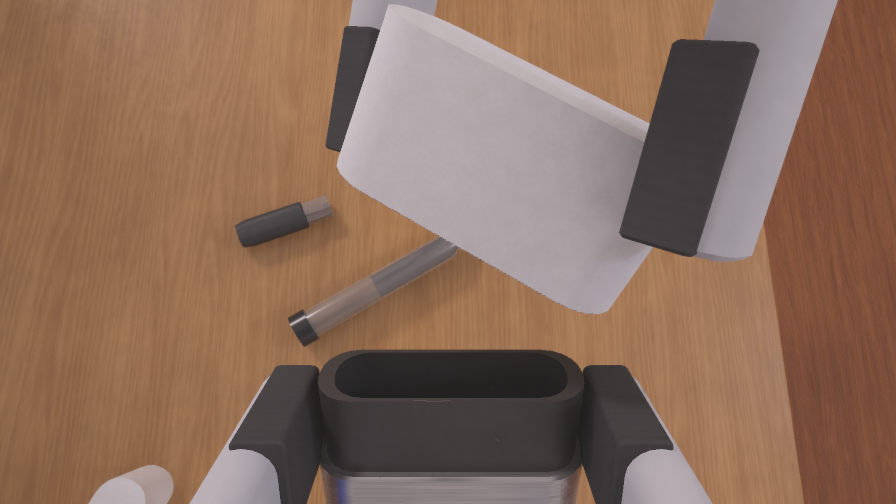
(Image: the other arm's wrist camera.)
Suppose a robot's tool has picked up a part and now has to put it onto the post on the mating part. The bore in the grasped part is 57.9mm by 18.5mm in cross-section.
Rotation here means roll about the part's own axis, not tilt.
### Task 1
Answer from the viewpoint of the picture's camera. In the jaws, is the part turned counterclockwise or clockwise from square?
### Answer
Counterclockwise
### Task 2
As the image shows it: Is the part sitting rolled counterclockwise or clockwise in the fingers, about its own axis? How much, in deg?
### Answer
Counterclockwise, 27 degrees
